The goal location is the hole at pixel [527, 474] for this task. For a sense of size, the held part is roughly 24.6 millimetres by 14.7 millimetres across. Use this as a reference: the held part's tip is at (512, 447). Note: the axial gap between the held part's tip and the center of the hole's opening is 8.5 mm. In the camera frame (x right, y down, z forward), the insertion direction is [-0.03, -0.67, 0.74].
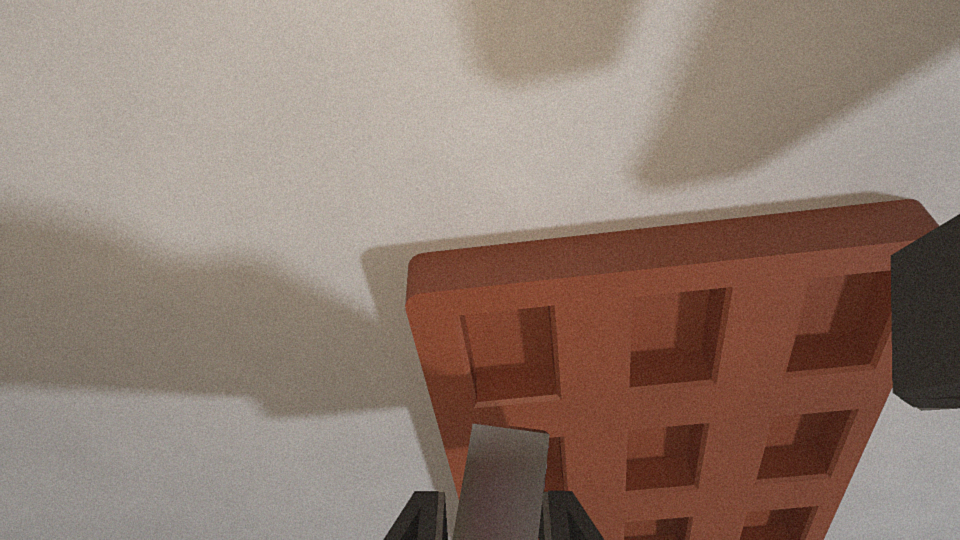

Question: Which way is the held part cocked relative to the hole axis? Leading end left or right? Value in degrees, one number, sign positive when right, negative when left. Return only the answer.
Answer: 12
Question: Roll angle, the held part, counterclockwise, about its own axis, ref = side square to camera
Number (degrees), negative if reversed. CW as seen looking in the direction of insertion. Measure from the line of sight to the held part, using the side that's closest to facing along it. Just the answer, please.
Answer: 3
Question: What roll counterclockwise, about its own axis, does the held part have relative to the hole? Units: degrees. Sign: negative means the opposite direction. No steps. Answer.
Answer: -5
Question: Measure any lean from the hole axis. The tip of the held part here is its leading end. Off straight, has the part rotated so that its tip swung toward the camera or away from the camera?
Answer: Toward the camera
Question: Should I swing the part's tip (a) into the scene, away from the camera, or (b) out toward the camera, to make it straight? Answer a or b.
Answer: a
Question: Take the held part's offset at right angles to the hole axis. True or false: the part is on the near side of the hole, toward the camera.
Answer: True
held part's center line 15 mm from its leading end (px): (501, 521)
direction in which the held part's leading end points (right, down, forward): [0.16, -0.81, 0.56]
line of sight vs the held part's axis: 70 degrees
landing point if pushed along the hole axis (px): (509, 413)
